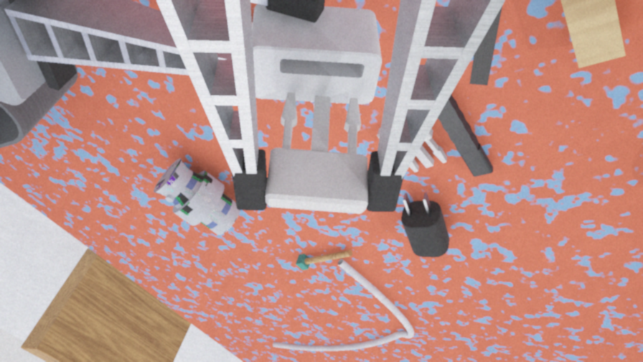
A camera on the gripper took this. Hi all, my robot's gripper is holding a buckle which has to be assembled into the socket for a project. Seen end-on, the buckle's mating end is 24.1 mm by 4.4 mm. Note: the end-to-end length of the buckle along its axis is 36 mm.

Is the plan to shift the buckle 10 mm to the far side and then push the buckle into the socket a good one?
No. That move goes the wrong way. Swing the buckle's rear end 4 degrees right and 10 degrees to the near side, pivoting on its tip. Move the buckle 10 mm to the near side. Then push it straight in.
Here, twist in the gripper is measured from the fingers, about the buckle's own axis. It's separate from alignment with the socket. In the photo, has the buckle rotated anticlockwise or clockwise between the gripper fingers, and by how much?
It has rotated 2° clockwise between the fingers.
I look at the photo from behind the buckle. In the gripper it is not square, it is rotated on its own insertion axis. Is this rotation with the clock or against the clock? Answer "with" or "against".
with
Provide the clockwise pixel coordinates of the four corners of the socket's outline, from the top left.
[280, 58], [365, 64], [362, 78], [279, 73]
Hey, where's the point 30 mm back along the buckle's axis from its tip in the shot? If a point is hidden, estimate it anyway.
[317, 185]
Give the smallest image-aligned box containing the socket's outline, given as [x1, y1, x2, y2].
[279, 58, 365, 78]
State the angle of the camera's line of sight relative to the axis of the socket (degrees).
39 degrees
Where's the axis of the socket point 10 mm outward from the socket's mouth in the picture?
[322, 91]
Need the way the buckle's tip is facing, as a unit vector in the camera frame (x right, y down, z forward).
[0.05, -0.89, 0.46]
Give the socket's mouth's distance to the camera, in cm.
14.8 cm
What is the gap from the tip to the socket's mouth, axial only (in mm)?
3 mm
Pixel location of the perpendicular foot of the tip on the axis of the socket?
[322, 74]
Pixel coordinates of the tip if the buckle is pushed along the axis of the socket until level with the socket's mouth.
[322, 93]
